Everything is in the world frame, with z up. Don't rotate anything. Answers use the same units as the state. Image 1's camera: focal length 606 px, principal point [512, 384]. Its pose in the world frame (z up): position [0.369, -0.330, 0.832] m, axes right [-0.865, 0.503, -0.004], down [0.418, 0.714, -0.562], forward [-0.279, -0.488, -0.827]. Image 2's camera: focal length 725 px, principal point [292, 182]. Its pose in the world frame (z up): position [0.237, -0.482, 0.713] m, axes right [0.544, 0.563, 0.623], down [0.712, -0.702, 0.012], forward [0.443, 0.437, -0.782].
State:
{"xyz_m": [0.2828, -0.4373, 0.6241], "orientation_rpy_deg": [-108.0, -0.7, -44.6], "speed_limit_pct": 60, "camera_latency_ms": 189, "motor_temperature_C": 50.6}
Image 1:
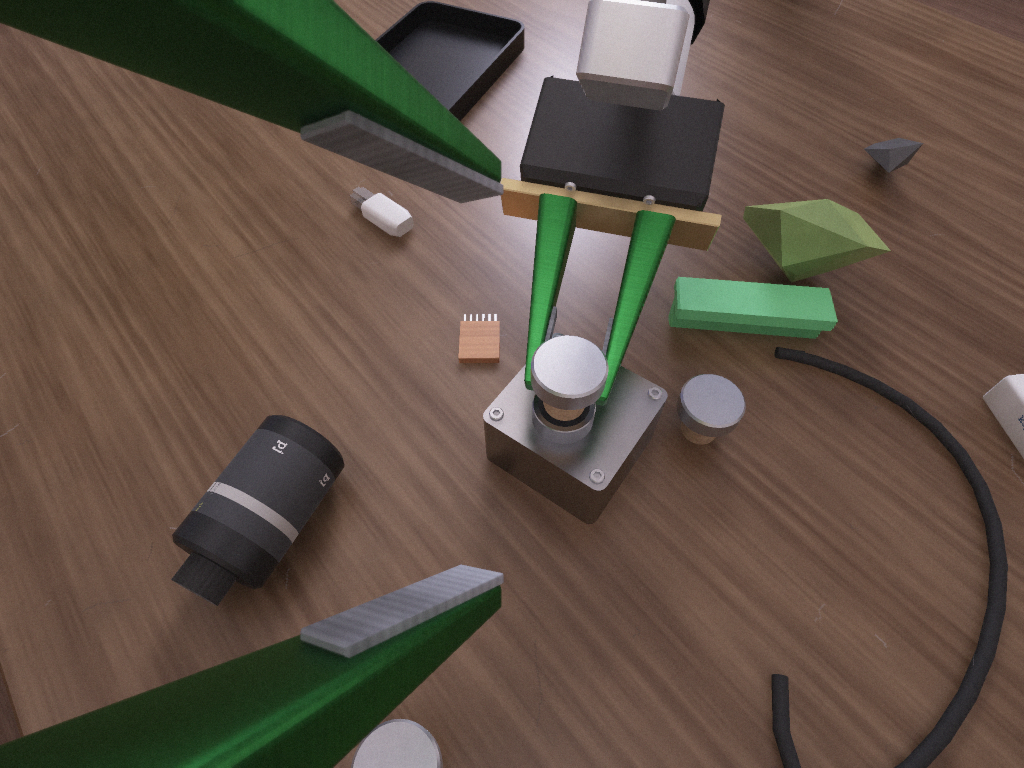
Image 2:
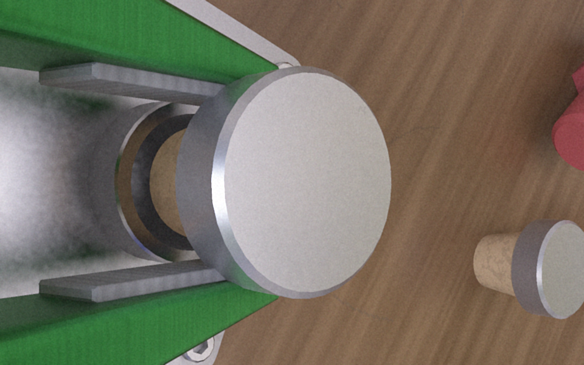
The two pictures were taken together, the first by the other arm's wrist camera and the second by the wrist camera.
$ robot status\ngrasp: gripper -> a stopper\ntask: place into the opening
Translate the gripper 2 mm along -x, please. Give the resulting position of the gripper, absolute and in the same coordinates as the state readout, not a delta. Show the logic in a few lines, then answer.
Now at [0.2828, -0.4373, 0.6241]
Move by [-0.0020, 0.0000, 0.0000]
x: 0.2828 - 0.0020 = 0.2808
y: -0.4373 + 0.0000 = -0.4373
z: 0.6241 + 0.0000 = 0.6241
So: [0.2808, -0.4373, 0.6241]
